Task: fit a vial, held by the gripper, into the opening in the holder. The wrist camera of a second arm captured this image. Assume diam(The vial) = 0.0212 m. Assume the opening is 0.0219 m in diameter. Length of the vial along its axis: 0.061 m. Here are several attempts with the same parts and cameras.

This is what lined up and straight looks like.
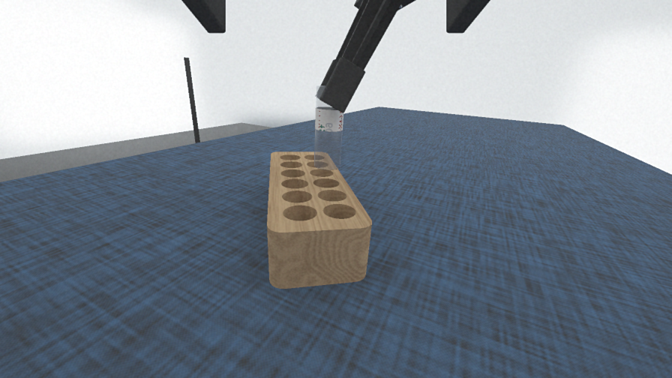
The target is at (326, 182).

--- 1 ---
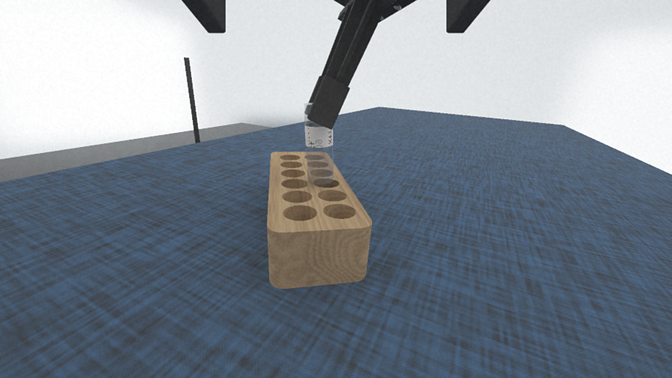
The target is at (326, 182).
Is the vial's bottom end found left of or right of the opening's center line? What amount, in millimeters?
Left, 4.7 mm
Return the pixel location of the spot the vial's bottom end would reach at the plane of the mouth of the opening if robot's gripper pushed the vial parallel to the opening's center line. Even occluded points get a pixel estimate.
(320, 183)

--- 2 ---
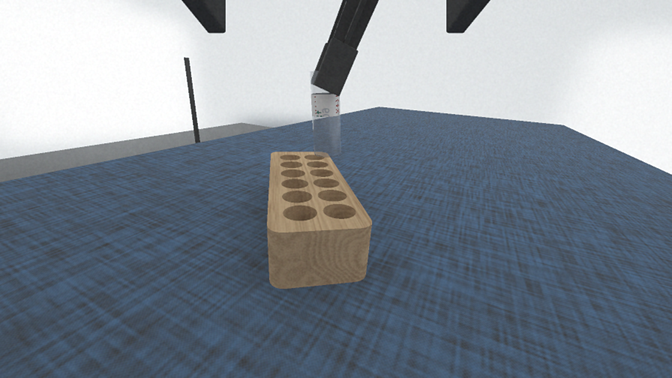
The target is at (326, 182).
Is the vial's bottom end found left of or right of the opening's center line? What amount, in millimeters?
0.0 mm
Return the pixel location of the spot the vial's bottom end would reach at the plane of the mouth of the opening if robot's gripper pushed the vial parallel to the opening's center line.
(326, 182)

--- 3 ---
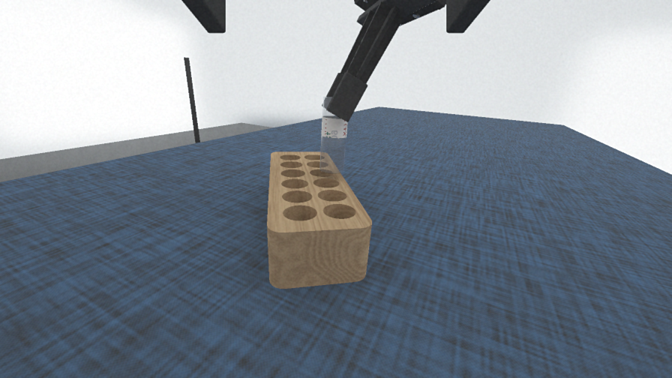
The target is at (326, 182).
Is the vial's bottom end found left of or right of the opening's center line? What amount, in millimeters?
Right, 4.0 mm
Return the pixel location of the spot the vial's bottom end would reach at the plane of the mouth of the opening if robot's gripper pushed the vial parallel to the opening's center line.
(331, 176)

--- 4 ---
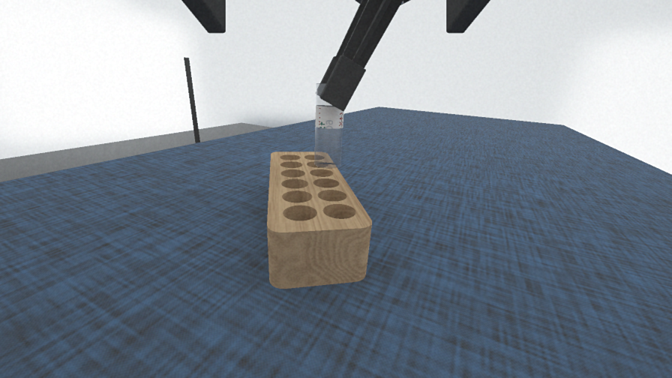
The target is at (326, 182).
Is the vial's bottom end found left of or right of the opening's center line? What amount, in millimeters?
Right, 0.3 mm
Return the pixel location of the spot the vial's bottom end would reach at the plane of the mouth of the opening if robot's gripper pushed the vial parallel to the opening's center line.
(326, 183)

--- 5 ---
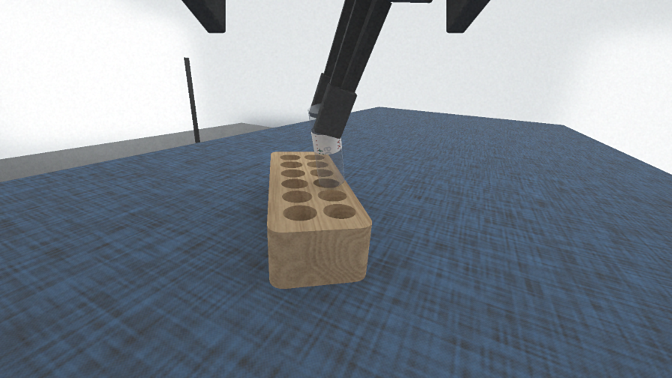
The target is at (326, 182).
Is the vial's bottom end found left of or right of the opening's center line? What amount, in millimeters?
Right, 4.5 mm
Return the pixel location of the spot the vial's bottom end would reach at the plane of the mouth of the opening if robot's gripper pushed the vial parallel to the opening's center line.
(331, 184)
